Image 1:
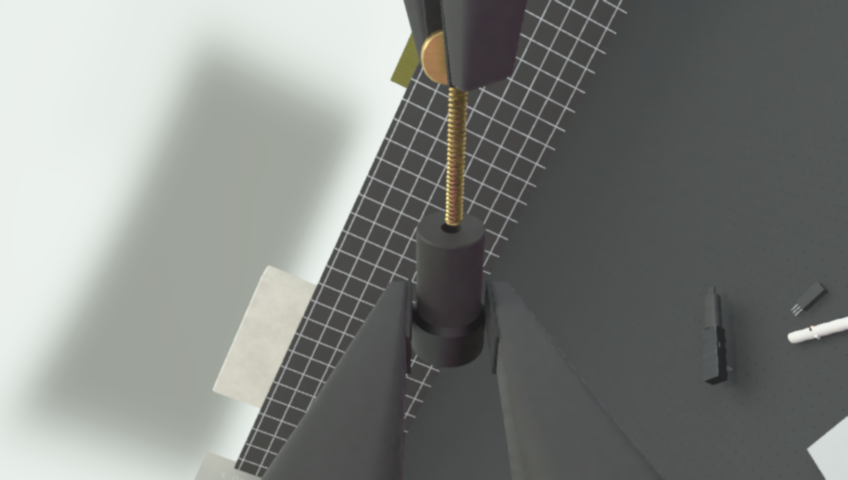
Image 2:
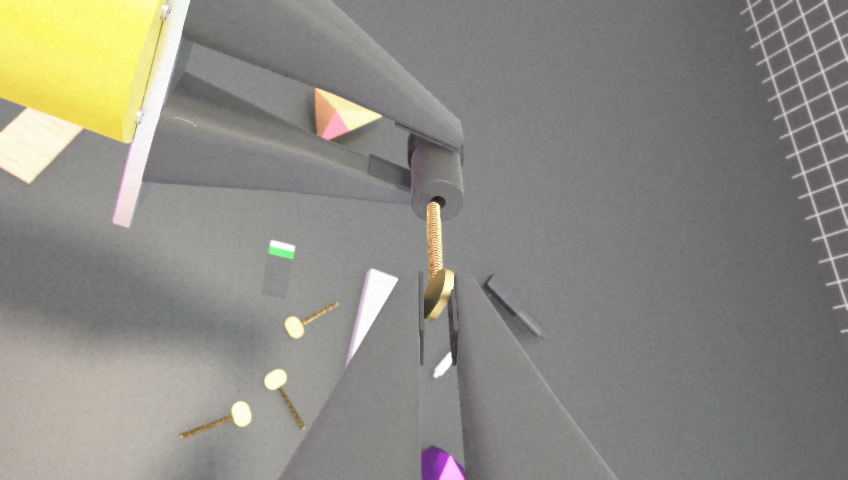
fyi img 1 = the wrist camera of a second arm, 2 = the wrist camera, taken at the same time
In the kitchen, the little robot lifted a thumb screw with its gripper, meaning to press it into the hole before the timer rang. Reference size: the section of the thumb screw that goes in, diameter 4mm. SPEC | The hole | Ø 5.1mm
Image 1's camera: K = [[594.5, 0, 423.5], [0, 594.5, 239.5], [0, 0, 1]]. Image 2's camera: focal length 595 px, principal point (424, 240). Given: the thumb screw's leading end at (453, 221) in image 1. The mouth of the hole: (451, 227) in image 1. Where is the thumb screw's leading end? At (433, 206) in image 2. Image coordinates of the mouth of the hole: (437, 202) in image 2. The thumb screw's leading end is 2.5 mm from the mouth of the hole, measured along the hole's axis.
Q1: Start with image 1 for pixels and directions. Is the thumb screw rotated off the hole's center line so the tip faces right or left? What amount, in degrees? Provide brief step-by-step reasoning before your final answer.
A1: Tip at (453, 221)
30 mm back along its center line: (458, 99)
If it were straight, that would be at (458, 99)
The difference has a component of 0.0 px left
At about 4.82 px/mm, that's 0.0 / 4.82 = 0.0 mm
Its back end leans asin(0.0 / 30) = 0° that way
Answer: 0°

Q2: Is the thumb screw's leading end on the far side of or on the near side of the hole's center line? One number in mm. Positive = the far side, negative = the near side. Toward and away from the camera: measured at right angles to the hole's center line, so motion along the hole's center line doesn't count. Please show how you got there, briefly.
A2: Image 1: tip at (453, 221), hole at (451, 227)
Image 2: tip at (433, 206), hole at (437, 202)
Let g be the gap along the axis, d the offset away from image 1's camera, and s the offset to the right in image 1
s ≈ 0.6 mm
In image 1 it looks 1.4 mm out along the axis: 0.84 g + 0.54 d = 1.4
In image 2 it looks -1.4 mm across the axis (right is positive): 0.83 d - 0.56 s = -1.4
Solving: g = 2.5 mm, d = -1.3 mm
Answer: -1.3
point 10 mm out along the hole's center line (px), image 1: (452, 191)
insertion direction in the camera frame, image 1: [0.00, 0.83, 0.56]
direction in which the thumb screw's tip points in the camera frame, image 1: [0.00, 0.83, 0.56]
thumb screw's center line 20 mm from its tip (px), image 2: (434, 248)
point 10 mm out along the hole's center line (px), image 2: (438, 222)
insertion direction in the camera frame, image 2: [-0.01, -0.63, 0.77]
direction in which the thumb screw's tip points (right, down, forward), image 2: [-0.01, -0.63, 0.77]
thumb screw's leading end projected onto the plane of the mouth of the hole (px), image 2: (433, 202)
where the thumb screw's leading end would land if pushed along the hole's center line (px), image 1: (453, 230)
